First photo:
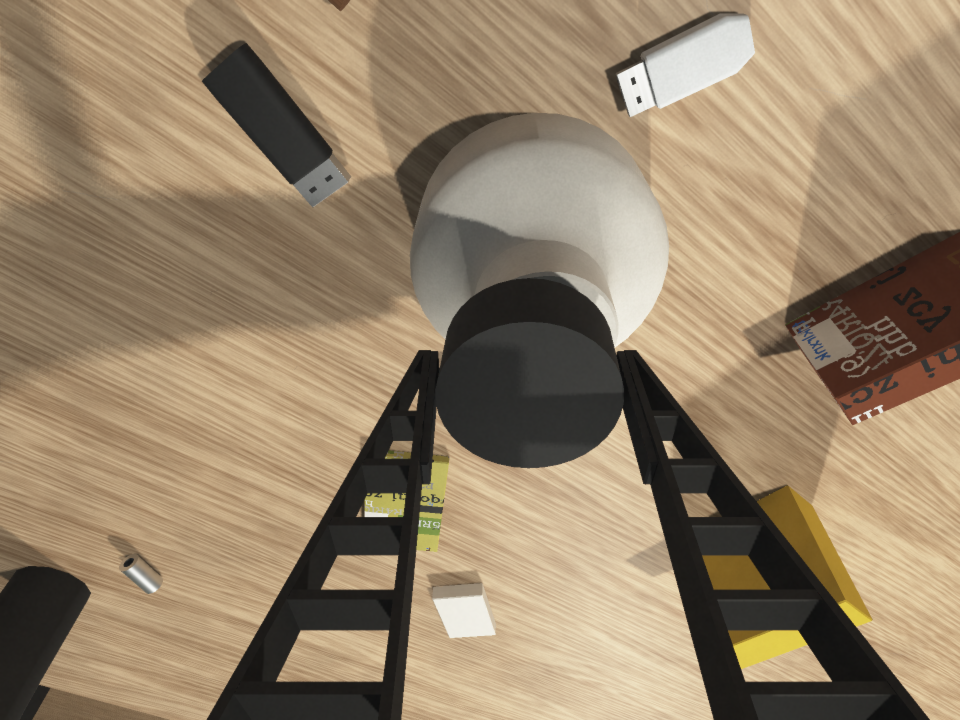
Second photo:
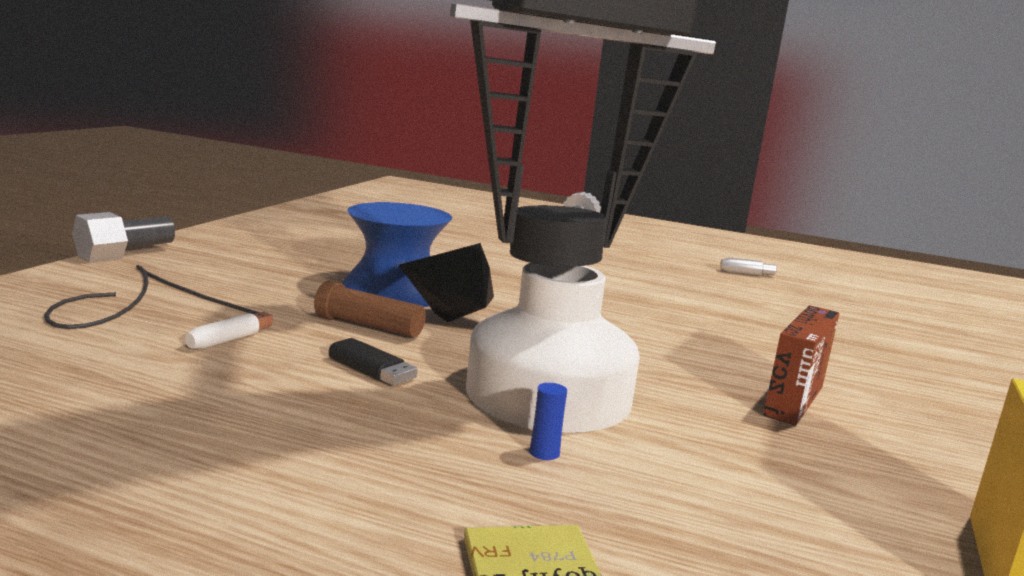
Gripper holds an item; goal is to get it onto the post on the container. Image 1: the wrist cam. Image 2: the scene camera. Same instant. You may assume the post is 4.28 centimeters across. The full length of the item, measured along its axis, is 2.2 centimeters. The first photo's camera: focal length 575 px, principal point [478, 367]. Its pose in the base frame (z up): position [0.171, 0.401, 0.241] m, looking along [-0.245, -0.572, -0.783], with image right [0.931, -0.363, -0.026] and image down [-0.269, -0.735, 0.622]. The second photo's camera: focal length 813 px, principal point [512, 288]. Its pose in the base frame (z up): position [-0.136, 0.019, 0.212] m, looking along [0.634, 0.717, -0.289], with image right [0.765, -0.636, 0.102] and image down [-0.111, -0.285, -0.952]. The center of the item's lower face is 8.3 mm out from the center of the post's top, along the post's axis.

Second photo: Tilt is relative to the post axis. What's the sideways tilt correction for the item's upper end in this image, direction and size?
Right, 2.8°
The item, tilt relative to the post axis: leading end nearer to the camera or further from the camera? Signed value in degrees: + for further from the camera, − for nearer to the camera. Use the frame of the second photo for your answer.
-1.4
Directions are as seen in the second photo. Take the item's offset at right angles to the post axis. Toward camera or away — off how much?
1.7 mm toward the camera.
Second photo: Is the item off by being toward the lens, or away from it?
Toward the lens, 1.7 mm.
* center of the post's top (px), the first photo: [545, 337]
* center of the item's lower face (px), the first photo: [527, 352]
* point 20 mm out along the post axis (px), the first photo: [549, 381]
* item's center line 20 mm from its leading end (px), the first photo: [528, 397]
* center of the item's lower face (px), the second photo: [555, 255]
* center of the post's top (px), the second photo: [564, 271]
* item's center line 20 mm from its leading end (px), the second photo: [558, 216]
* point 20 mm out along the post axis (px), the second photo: [568, 233]
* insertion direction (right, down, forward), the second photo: [-0.10, 0.95, 0.29]
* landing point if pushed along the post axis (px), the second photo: [553, 271]
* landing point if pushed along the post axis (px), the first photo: [526, 335]
